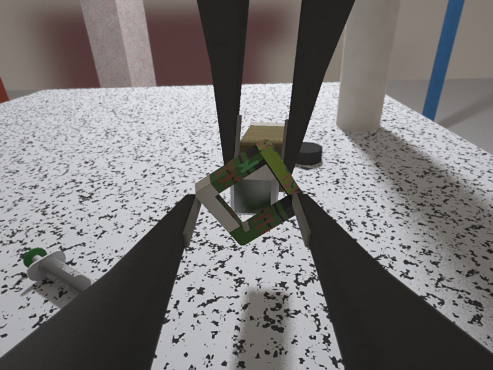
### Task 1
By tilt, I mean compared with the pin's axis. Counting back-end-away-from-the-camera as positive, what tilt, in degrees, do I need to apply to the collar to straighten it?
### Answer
-4 degrees

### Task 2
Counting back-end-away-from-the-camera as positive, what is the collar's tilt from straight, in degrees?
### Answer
4 degrees

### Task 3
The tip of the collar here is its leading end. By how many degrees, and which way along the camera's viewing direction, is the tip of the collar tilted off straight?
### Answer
4° toward the camera

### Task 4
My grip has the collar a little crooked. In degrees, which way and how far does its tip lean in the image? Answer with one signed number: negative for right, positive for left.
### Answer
21°

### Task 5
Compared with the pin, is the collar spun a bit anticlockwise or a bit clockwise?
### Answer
anticlockwise

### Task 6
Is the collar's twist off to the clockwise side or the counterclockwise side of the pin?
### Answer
counterclockwise

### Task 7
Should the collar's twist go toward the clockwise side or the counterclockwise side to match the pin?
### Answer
clockwise

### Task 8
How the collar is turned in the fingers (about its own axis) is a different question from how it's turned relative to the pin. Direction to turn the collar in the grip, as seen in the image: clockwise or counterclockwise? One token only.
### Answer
clockwise

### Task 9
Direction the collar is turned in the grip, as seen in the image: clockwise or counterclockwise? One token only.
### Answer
counterclockwise

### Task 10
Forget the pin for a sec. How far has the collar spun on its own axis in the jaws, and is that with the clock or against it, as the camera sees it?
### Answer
31 degrees against the clock

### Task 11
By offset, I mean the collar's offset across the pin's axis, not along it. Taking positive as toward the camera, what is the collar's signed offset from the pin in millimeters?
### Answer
+7 mm
